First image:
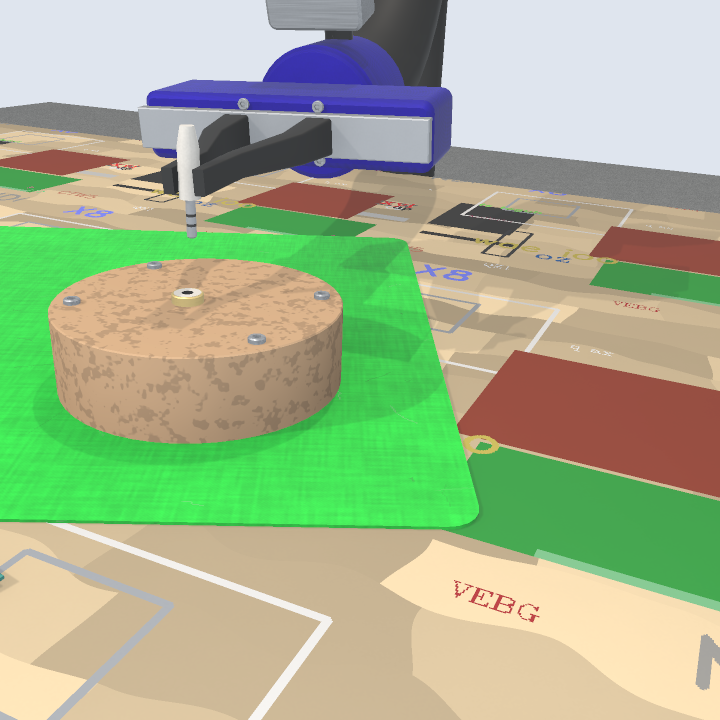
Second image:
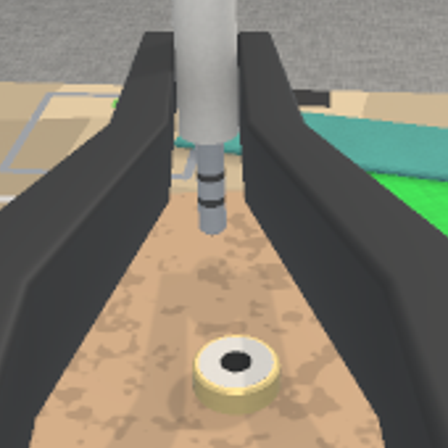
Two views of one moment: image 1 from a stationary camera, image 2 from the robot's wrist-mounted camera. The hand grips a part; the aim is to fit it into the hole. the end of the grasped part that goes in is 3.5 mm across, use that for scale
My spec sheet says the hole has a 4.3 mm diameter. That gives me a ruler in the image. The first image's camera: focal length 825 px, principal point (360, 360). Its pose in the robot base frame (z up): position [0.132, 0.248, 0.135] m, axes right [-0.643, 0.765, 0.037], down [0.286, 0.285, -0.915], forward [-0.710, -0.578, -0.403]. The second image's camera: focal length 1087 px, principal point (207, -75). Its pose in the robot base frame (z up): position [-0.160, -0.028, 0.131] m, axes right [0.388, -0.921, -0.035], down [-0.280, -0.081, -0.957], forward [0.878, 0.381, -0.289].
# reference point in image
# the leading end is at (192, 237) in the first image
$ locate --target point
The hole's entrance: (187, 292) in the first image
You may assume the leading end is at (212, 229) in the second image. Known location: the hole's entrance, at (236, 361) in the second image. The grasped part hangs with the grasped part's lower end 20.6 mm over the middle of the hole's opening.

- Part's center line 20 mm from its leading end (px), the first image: (189, 181)
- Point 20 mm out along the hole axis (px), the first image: (184, 239)
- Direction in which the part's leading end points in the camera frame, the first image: [-0.04, 0.91, 0.40]
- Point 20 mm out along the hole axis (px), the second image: (231, 229)
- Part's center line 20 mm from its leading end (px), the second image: (207, 85)
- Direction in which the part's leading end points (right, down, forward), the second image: [0.04, 0.96, 0.29]
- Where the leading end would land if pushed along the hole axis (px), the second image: (218, 366)
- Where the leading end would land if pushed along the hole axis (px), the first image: (194, 292)

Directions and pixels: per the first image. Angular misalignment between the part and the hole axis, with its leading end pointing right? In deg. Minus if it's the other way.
0
